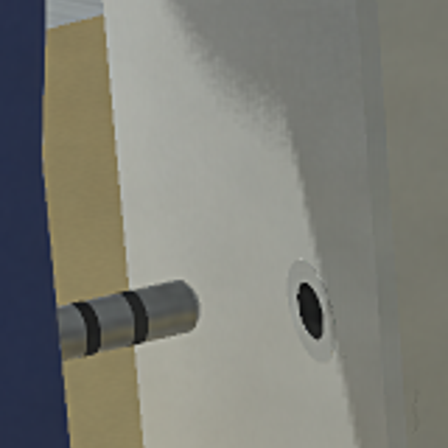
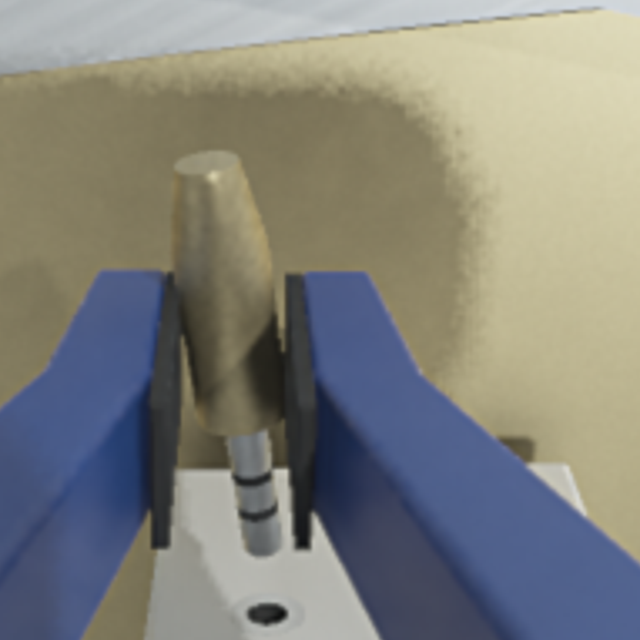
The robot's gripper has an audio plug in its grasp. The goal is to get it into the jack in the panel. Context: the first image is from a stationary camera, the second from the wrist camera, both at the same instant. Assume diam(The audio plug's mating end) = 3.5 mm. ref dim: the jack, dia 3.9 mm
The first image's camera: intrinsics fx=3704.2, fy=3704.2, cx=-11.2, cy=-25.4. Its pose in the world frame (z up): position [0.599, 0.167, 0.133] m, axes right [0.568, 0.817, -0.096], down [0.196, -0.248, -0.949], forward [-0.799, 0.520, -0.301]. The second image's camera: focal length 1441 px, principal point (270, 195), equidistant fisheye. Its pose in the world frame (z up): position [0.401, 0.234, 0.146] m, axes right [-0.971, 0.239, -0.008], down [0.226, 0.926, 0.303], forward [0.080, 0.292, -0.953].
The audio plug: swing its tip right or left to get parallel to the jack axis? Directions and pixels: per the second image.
Left
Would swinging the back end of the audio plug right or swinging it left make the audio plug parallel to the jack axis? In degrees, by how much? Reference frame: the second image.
6 deg right
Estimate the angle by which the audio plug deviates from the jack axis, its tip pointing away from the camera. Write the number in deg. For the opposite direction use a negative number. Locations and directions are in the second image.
4
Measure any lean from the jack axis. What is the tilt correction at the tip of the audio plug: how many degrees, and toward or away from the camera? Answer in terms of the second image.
4° toward the camera
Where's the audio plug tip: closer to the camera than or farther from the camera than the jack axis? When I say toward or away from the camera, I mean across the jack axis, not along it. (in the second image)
Closer
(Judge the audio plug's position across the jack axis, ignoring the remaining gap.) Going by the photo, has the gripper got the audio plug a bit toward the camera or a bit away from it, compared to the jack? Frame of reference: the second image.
A bit toward the camera, 2.6 mm.
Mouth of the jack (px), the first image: (311, 310)
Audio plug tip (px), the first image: (190, 304)
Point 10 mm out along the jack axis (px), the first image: (174, 345)
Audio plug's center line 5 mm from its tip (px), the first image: (124, 319)
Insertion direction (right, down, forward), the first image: [0.92, -0.20, 0.33]
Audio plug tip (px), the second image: (264, 549)
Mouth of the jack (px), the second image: (267, 614)
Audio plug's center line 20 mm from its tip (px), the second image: (233, 347)
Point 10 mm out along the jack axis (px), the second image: (265, 520)
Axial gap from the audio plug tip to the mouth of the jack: 8.6 mm
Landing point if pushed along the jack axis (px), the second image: (265, 630)
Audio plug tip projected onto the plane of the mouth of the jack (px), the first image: (309, 274)
